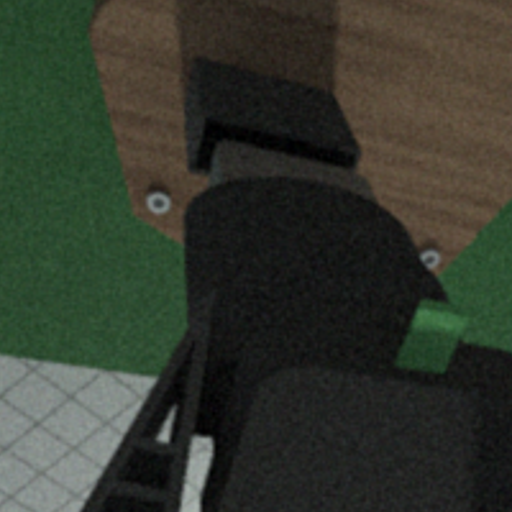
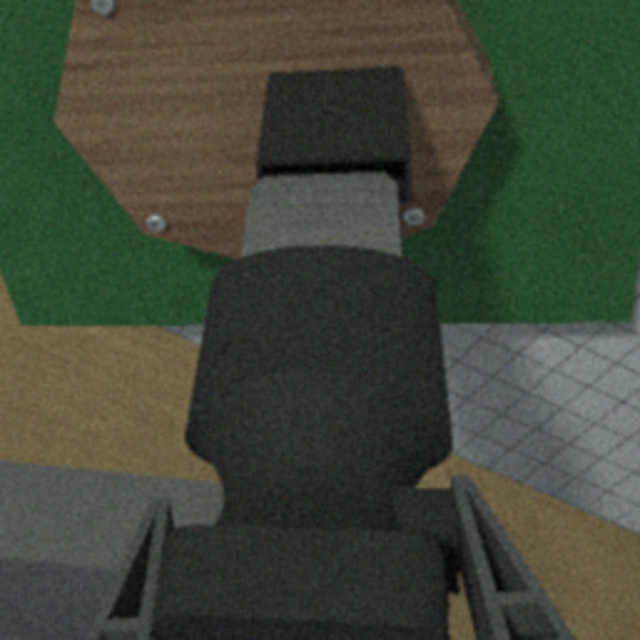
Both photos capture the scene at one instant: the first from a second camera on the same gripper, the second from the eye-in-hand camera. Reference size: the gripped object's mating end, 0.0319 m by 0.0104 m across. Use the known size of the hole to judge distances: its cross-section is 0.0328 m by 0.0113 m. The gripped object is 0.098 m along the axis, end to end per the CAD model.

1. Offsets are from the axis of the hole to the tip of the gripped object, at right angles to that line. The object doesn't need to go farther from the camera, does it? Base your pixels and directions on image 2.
Yes, it does.
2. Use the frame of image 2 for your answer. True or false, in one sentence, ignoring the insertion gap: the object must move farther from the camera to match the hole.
True, it must move farther from the camera.
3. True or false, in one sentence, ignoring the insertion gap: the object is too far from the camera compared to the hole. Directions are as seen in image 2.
False, it is not too far from the camera.
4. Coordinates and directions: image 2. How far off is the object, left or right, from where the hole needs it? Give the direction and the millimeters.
1.9 mm left
